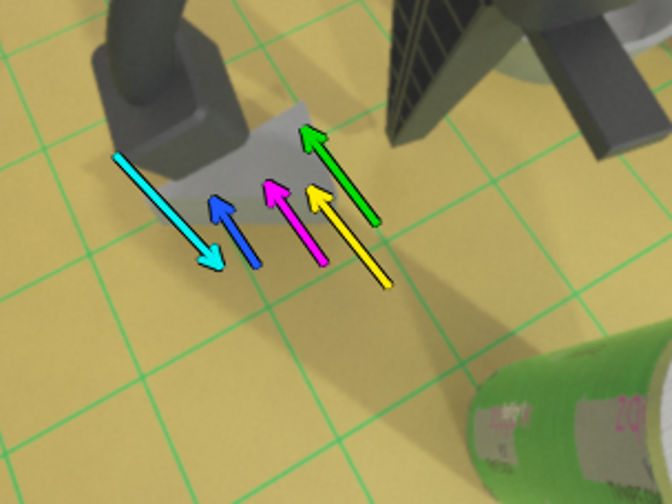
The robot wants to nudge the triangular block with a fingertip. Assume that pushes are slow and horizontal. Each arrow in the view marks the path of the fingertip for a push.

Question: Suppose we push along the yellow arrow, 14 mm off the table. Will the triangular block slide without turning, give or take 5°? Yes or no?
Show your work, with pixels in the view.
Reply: The push goes from [388, 285] to [311, 189].
In the view, it goes mostly up.
The center of mass is at [264, 179].
The push's line passes right of the center of mass.
Pushing up, right of the center of mass, turns it counterclockwise.
Answer: No
